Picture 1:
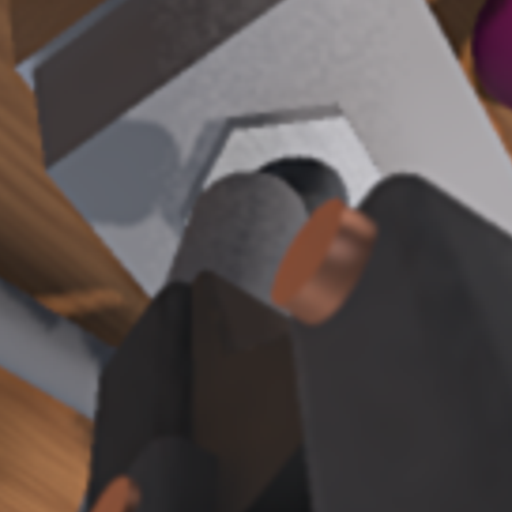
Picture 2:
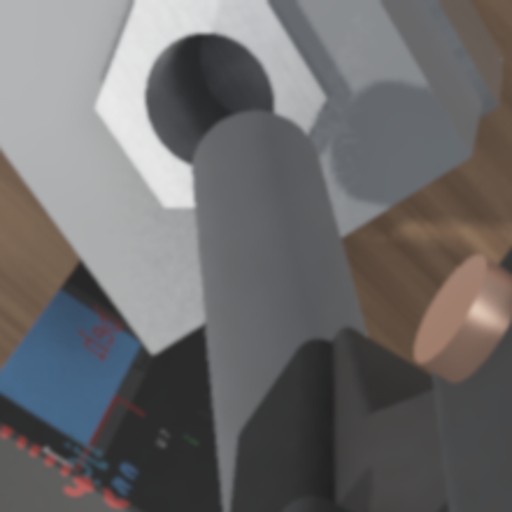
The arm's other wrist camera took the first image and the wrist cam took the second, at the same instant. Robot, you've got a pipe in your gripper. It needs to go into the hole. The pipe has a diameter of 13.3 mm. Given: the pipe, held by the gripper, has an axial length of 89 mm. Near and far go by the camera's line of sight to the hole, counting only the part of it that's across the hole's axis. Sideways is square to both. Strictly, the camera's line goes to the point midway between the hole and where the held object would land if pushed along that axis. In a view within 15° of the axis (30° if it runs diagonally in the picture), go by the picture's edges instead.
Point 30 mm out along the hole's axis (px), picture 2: x=136, y=170
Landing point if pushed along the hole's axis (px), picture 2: x=276, y=147
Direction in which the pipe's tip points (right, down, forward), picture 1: [0.12, -0.49, 0.86]
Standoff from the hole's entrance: 12 mm
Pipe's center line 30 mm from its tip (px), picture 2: x=284, y=325
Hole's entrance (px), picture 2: x=209, y=103
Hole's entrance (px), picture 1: x=290, y=212

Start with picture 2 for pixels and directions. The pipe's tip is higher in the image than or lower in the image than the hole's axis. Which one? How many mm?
Lower, 5 mm

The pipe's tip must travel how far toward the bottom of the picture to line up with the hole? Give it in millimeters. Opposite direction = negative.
-5

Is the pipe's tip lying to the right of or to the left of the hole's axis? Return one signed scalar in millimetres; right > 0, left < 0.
7

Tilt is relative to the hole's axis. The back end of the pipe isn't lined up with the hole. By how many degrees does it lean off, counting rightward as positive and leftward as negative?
+15°
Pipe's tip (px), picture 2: x=256, y=174
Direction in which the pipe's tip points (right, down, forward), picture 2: [-0.12, -0.65, 0.75]
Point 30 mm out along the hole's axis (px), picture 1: x=350, y=351

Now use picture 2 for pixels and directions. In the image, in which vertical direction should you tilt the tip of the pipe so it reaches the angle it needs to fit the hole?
Down
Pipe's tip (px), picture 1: x=248, y=230
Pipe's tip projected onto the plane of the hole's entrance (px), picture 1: x=230, y=181

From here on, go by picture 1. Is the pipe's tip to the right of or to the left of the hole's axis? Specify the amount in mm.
Left, 5 mm

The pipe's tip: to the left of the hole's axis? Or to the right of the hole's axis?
Left

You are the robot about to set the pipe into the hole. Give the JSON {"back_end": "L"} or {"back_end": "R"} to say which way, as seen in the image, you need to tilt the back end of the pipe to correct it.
{"back_end": "R"}

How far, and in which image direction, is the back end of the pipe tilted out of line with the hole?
10° to the left
